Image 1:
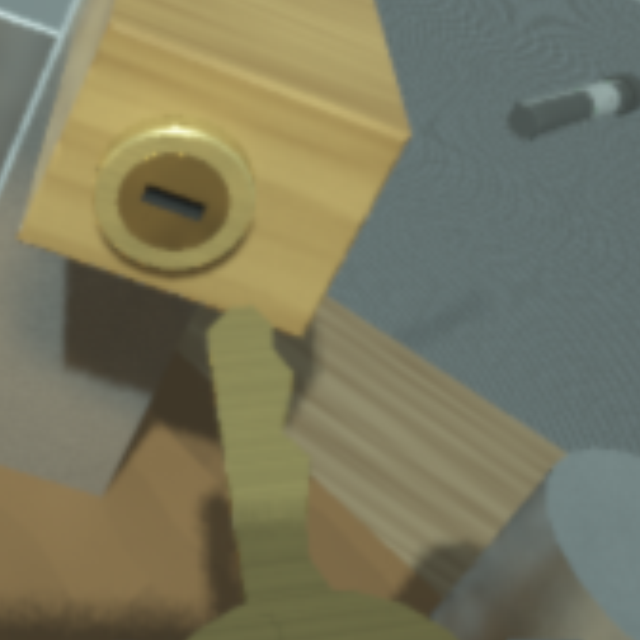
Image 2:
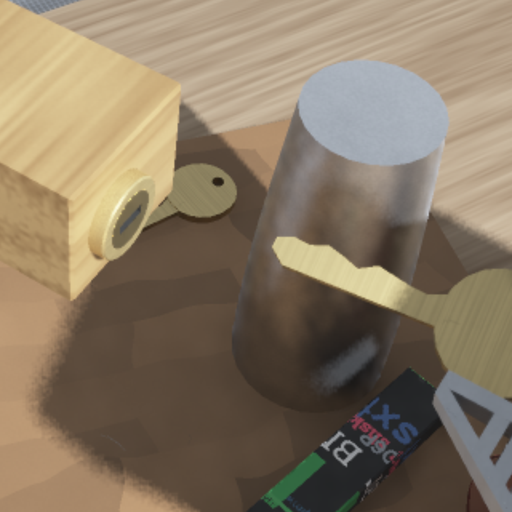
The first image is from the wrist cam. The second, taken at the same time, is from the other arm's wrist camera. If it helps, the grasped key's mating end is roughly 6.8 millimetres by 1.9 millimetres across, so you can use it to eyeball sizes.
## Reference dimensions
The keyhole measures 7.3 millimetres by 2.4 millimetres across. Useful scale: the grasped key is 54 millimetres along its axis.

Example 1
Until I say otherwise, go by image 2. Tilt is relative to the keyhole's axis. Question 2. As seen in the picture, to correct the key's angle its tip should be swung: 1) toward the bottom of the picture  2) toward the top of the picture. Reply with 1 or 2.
2
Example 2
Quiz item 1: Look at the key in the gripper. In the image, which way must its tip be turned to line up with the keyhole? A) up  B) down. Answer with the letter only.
A
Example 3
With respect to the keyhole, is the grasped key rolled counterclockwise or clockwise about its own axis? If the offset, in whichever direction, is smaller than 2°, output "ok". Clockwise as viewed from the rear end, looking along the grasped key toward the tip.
Counterclockwise
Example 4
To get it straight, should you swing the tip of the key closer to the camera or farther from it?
farther
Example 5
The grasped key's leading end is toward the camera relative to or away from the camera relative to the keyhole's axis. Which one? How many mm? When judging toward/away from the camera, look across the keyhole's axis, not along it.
Toward, 4 mm
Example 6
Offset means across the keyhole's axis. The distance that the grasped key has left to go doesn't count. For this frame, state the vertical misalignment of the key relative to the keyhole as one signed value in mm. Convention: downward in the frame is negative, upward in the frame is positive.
+9 mm
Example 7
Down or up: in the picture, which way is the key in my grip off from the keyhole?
up
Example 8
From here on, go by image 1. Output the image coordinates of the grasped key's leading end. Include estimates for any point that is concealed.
(242, 315)
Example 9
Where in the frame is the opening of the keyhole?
(173, 202)
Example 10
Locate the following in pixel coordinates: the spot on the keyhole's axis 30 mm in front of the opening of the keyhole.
(159, 377)
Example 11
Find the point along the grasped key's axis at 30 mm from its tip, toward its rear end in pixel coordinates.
(293, 590)
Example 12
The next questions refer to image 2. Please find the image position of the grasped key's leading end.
(274, 243)
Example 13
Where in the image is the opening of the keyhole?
(130, 219)
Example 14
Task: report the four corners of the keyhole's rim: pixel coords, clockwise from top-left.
(141, 203), (140, 212), (119, 235), (120, 227)
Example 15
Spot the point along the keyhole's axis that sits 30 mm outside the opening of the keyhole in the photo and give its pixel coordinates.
(263, 290)
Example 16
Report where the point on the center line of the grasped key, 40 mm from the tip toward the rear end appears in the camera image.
(486, 328)
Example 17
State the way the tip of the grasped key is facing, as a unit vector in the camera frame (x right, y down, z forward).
[-0.88, -0.38, 0.28]
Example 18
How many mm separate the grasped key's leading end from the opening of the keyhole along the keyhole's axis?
29 mm
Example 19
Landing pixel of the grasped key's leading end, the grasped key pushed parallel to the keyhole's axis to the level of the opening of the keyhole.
(145, 176)
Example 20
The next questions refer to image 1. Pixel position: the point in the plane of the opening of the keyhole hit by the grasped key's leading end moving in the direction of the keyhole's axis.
(240, 158)
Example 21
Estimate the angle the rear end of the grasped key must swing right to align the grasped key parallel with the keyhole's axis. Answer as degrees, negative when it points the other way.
-6.2
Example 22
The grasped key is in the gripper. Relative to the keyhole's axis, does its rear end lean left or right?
Right
